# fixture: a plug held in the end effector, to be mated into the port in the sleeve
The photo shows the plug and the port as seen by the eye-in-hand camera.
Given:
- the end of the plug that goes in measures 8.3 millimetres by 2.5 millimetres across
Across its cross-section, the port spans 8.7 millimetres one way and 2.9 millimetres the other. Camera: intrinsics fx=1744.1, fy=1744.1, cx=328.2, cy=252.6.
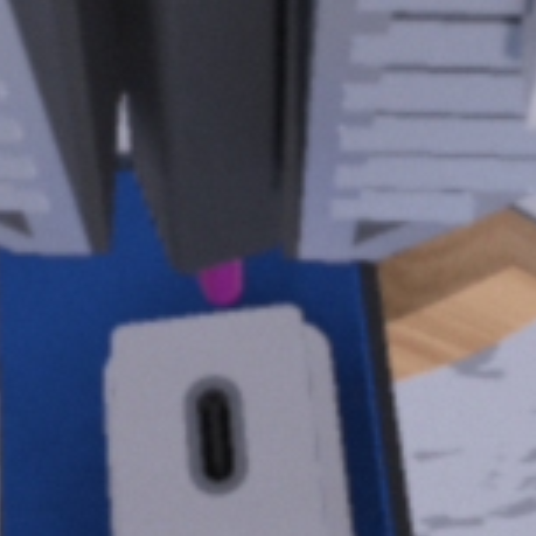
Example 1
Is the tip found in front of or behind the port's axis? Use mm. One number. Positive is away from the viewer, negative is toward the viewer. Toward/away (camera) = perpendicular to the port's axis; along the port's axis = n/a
1.6
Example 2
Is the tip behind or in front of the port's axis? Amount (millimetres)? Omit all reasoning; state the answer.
Behind, 1.6 mm
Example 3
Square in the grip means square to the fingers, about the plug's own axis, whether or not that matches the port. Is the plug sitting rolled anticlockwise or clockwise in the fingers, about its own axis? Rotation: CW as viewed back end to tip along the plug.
Anticlockwise
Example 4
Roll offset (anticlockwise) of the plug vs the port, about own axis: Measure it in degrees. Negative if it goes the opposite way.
15
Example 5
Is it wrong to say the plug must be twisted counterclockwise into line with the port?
Yes
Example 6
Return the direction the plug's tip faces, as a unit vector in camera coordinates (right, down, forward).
[-0.04, 0.51, 0.86]
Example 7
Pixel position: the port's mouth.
[215, 434]
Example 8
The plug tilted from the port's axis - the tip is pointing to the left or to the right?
Left
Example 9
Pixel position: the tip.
[208, 255]
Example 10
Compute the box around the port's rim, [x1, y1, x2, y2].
[196, 387, 235, 482]
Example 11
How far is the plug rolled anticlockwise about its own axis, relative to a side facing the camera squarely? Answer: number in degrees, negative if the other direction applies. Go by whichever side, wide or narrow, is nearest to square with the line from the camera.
17
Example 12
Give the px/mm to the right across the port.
11.9
